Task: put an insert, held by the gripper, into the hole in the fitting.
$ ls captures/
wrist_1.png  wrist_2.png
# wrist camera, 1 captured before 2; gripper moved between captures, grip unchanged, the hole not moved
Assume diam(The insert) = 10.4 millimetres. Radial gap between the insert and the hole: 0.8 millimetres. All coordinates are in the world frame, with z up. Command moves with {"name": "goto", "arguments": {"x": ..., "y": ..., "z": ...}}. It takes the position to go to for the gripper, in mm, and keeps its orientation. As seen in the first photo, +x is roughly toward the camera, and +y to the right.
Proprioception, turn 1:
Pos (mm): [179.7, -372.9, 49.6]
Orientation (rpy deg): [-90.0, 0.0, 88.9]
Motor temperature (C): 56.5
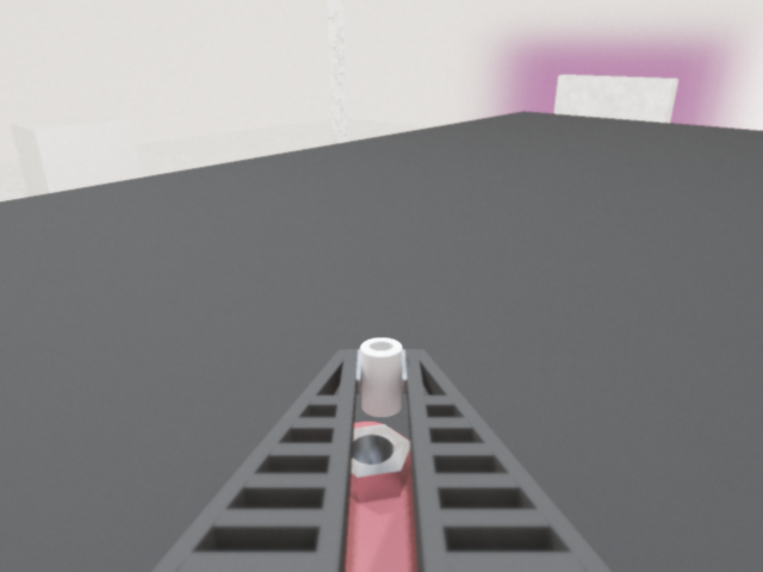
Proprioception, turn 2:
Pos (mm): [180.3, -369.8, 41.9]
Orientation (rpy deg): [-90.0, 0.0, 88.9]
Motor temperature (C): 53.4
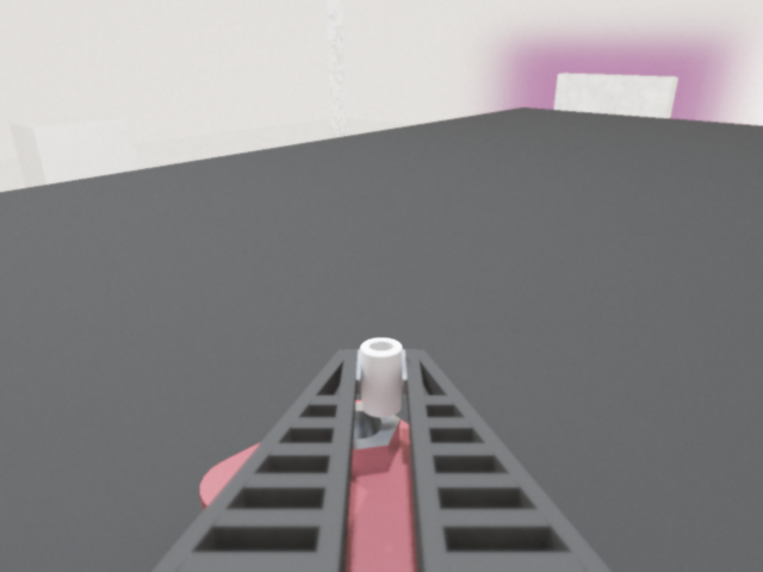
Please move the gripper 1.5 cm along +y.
{"name": "goto", "arguments": {"x": 180.3, "y": -354.8, "z": 41.9}}
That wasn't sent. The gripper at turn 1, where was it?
[179.7, -372.9, 49.6]
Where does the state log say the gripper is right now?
[180.3, -369.8, 41.9]
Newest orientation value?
[-90.0, 0.0, 88.9]
